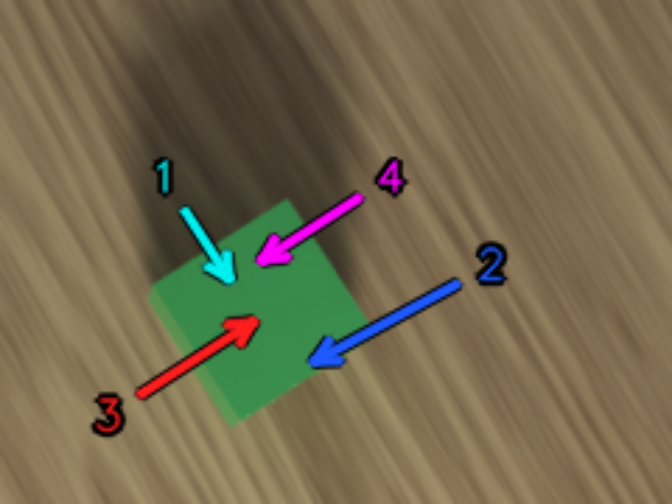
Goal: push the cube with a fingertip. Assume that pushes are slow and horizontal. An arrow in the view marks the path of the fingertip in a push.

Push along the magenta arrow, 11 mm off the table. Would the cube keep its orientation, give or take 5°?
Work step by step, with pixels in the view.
The push goes from [358, 198] to [262, 260].
In the view, it goes mostly left.
The center of mass is at [258, 316]. Projected to the push's height, it's at [254, 320].
The push's line passes above the center of mass.
Pushing left, above the center of mass, turns it counterclockwise.
Answer: No.
